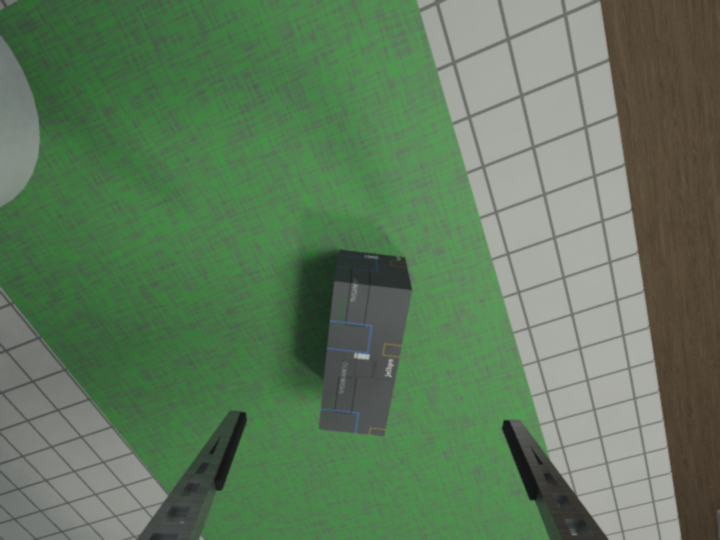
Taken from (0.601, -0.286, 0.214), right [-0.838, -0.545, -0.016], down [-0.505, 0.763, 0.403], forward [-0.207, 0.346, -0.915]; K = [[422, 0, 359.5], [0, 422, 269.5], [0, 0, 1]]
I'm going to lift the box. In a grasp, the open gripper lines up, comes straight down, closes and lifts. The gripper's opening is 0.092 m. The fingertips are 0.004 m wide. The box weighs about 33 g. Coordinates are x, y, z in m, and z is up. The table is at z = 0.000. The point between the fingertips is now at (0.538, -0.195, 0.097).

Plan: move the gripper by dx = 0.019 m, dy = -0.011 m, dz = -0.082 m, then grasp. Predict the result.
It's held firmly, and lifts cleanly.

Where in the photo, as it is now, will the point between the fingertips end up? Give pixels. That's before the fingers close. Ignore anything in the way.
(353, 275)

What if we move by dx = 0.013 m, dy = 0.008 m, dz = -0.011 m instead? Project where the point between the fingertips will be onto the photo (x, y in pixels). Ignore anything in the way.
(335, 396)

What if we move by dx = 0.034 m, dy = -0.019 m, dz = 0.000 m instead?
(321, 338)
